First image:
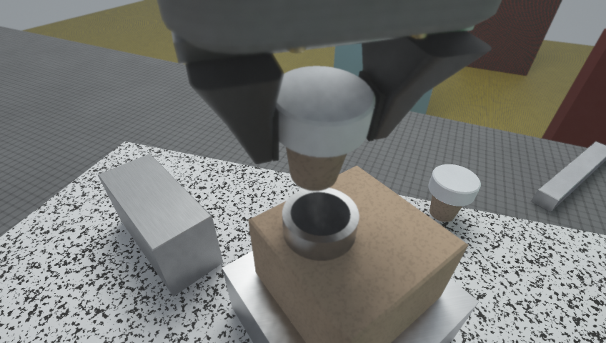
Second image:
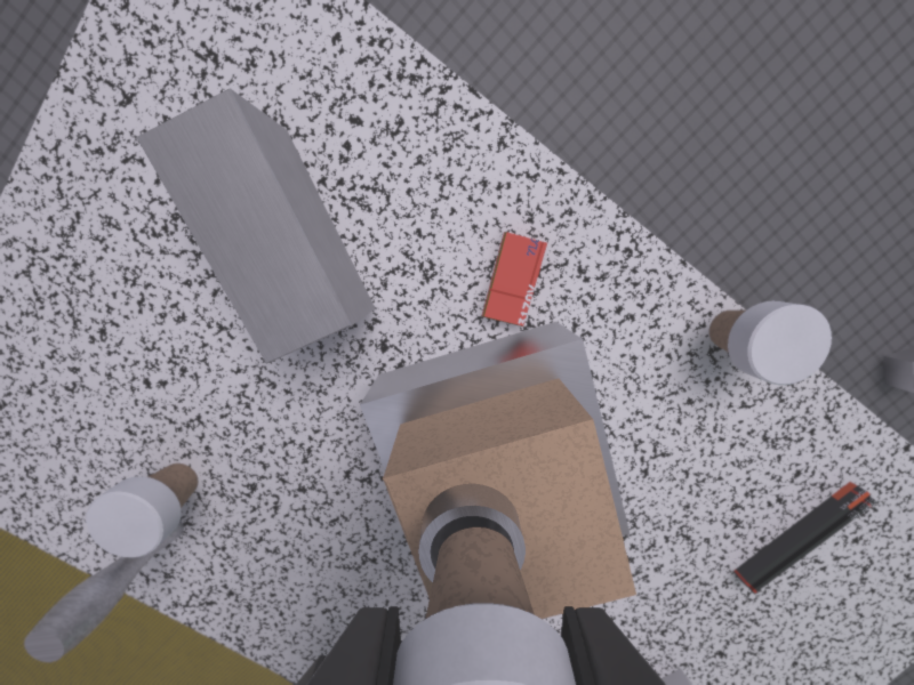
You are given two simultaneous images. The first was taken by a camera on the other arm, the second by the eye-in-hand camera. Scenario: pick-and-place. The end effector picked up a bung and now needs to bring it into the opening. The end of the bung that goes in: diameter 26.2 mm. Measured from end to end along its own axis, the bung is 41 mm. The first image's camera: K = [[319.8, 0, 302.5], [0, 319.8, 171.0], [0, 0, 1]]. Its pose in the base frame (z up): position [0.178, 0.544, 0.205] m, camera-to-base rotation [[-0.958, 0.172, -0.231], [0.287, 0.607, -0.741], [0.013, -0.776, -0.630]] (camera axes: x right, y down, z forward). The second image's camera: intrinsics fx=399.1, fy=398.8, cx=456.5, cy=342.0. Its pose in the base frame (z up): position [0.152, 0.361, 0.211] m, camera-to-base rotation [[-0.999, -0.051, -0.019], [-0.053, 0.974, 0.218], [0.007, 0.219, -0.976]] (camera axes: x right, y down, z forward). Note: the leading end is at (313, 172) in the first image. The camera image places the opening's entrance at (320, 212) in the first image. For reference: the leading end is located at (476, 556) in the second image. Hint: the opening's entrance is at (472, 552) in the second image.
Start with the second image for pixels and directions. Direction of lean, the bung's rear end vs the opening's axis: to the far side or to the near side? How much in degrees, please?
far side, 8°
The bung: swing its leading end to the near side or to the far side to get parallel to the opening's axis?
far side
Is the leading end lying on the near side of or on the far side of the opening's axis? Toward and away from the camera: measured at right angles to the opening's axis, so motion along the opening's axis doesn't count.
near side
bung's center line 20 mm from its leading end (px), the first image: (317, 138)
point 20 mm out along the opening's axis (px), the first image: (322, 177)
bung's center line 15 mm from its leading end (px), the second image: (479, 609)
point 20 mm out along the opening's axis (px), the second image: (475, 607)
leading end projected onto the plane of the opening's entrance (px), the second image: (473, 523)
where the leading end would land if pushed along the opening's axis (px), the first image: (312, 196)
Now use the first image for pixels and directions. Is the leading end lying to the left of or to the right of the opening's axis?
left
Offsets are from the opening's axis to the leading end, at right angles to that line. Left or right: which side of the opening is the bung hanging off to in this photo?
left
